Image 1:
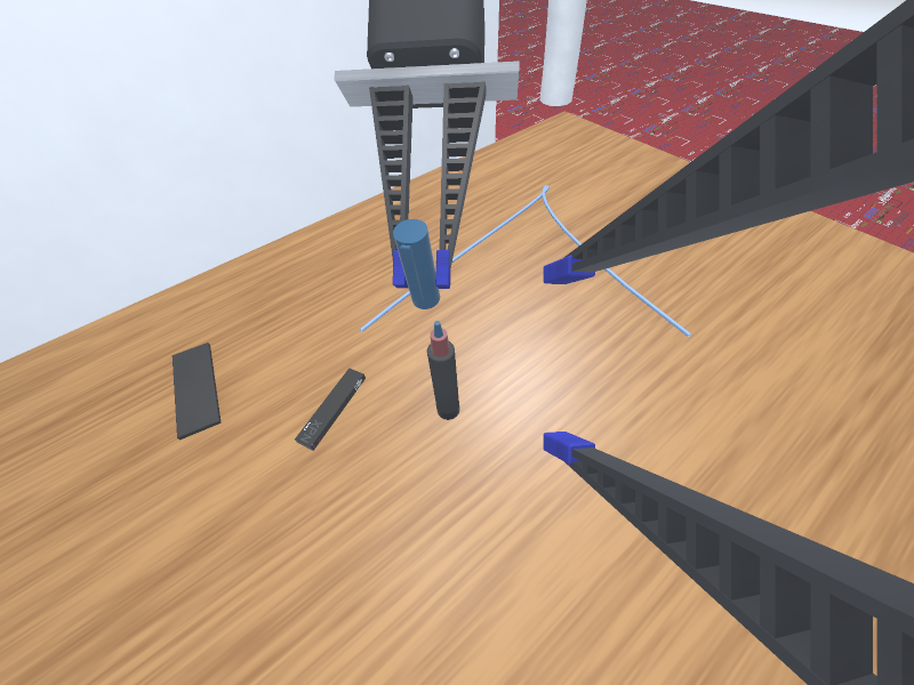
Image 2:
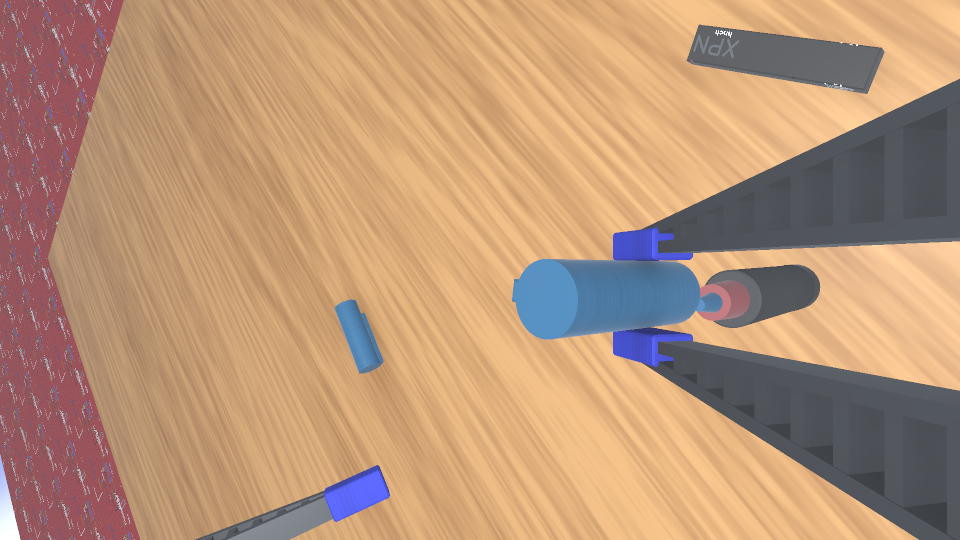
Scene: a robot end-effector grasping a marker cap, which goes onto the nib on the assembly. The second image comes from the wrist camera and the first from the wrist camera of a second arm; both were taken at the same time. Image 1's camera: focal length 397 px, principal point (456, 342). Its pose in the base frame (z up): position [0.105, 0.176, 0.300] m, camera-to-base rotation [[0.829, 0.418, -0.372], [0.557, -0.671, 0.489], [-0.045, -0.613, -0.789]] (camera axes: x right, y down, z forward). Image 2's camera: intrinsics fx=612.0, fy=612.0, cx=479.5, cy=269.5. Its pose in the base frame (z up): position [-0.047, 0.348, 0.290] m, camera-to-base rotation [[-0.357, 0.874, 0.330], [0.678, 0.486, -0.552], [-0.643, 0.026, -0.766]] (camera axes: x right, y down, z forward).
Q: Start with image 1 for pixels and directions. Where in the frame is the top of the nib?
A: (437, 322)
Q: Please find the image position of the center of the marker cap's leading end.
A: (426, 298)
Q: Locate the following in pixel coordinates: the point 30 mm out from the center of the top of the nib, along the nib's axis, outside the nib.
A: (432, 288)
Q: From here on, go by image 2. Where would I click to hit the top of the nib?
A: (698, 305)
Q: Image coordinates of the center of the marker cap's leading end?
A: (670, 292)
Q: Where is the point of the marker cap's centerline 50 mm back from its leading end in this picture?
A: (549, 299)
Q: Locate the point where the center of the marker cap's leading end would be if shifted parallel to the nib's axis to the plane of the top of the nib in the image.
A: (700, 288)
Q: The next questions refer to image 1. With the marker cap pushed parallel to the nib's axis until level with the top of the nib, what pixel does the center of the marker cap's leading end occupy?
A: (429, 322)
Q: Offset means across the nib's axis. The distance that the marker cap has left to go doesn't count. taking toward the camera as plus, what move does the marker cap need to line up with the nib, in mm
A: +1.6 mm
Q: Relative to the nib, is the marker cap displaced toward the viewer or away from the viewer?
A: Away from the viewer
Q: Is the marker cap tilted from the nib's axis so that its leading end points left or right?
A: right
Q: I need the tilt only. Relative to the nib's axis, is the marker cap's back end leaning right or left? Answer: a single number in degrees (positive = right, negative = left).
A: -2.8
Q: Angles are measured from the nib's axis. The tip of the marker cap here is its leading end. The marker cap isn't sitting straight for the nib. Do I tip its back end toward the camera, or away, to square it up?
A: Away
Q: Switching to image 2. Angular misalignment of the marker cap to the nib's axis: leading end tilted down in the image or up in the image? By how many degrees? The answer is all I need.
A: down, 2.6 deg
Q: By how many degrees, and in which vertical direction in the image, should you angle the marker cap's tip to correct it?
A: 2.6° up
